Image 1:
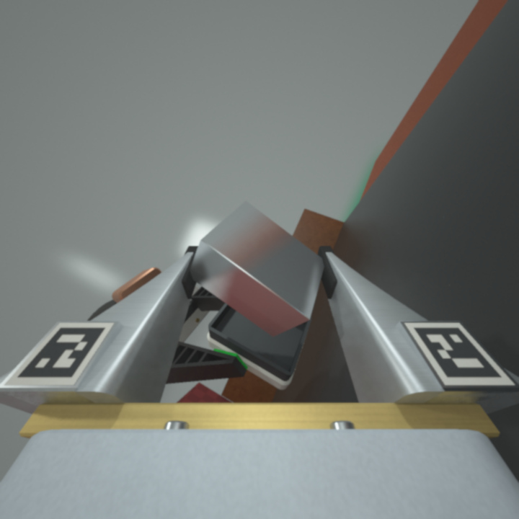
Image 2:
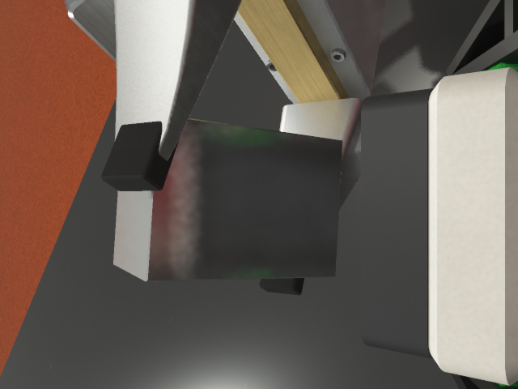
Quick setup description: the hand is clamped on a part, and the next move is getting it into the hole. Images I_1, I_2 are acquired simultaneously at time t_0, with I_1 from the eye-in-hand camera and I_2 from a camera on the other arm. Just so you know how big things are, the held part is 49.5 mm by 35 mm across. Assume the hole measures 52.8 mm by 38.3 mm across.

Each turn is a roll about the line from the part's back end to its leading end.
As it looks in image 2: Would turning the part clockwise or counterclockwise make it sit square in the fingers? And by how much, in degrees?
27° clockwise

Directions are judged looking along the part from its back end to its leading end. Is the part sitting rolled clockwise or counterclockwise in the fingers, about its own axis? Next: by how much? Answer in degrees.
27° clockwise

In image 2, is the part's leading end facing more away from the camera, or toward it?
Toward
